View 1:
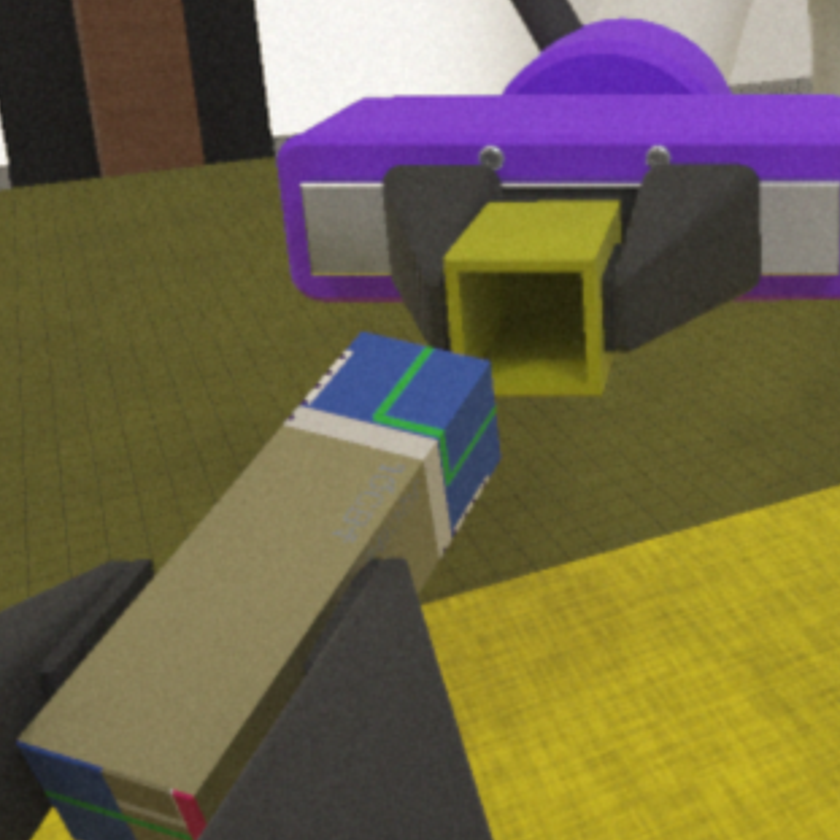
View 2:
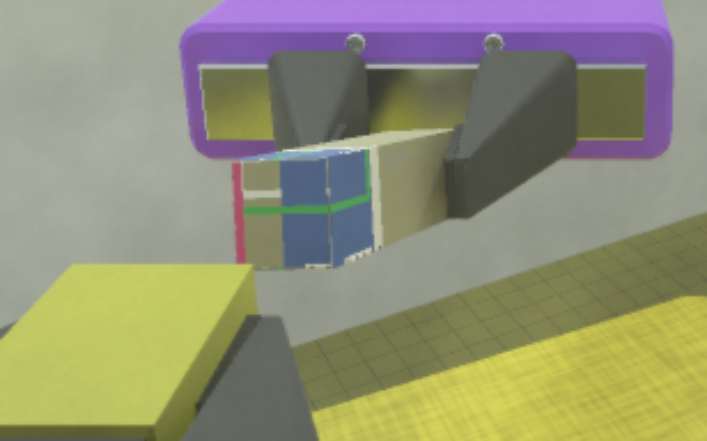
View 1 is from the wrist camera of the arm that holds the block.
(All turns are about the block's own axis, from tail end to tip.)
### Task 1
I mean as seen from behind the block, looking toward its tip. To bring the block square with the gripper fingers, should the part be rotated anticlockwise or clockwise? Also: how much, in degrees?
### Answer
anticlockwise, 4°
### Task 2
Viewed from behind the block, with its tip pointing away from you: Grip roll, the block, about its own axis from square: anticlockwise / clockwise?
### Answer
clockwise
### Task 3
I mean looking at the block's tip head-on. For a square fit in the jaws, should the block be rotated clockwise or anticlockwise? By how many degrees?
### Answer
clockwise, 4°
